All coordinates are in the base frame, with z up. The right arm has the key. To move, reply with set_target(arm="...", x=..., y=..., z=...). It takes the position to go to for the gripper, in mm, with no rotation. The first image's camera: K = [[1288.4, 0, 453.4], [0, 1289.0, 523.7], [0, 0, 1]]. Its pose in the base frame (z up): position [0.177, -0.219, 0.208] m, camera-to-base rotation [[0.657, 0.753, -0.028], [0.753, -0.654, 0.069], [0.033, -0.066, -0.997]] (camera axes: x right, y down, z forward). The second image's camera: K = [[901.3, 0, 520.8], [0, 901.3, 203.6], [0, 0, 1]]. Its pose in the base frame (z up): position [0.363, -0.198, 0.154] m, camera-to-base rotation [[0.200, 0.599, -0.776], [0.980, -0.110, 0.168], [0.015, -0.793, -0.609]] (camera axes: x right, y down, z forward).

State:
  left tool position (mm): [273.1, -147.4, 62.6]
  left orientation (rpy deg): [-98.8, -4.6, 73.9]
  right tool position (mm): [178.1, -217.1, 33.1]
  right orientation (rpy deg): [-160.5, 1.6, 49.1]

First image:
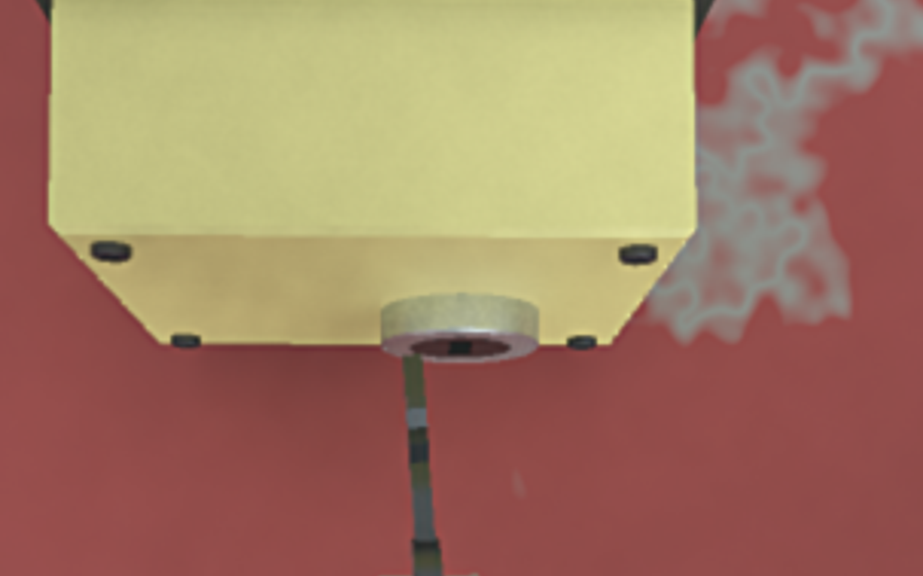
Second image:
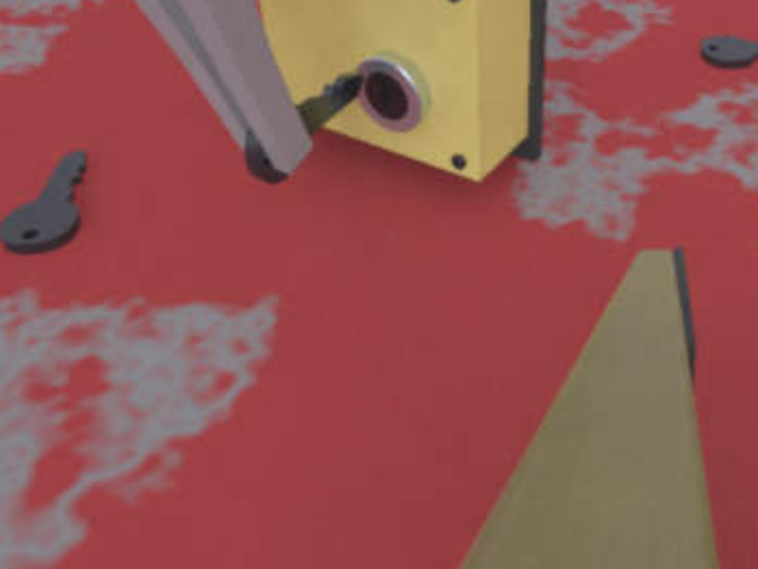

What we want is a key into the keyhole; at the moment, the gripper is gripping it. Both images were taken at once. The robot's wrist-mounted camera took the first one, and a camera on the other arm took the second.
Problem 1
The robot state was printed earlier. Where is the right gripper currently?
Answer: [178.1, -217.1, 33.1]
